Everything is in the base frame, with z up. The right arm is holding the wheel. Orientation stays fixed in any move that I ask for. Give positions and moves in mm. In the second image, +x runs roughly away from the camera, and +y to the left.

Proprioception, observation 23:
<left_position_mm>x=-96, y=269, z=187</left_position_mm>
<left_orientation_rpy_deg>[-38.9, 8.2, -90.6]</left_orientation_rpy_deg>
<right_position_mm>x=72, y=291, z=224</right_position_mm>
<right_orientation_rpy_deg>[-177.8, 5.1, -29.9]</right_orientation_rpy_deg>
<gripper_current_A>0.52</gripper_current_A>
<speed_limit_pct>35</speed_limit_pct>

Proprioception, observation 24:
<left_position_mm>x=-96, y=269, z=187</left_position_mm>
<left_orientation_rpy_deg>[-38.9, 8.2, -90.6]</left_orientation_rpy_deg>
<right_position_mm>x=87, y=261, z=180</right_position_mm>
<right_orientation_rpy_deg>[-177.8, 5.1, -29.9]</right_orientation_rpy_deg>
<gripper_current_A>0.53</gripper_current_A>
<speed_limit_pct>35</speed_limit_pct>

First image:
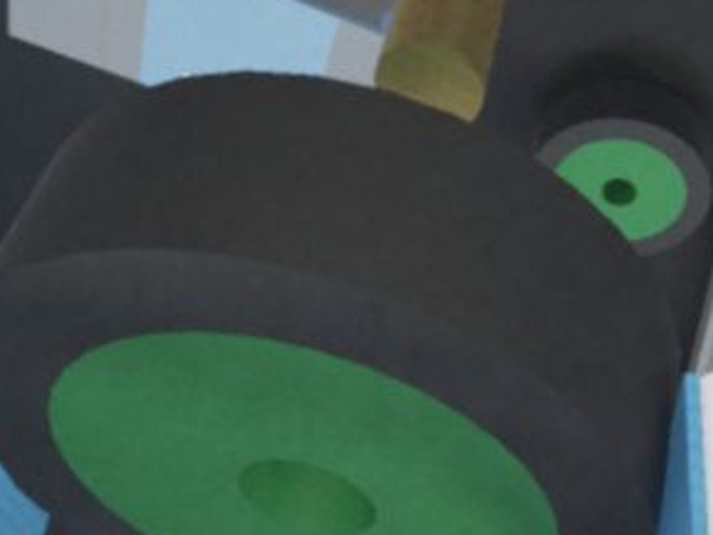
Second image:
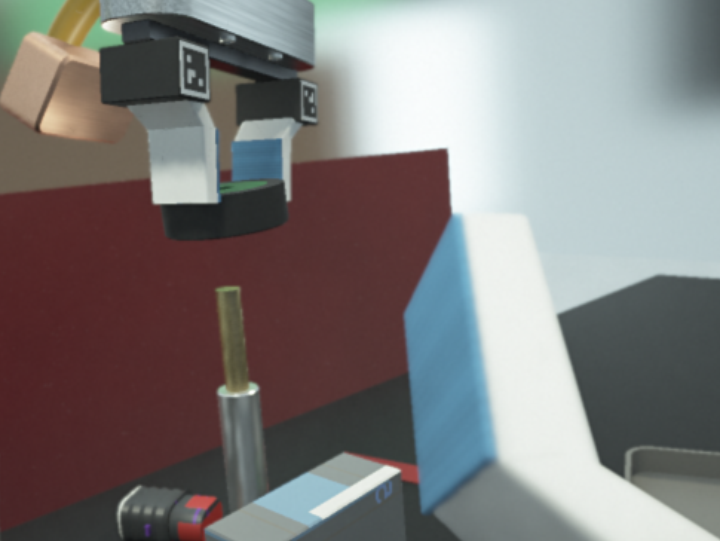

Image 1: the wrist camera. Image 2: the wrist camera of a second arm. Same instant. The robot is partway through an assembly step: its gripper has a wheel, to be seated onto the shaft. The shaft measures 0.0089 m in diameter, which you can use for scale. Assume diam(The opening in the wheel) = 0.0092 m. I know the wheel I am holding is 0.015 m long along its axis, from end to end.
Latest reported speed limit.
35%
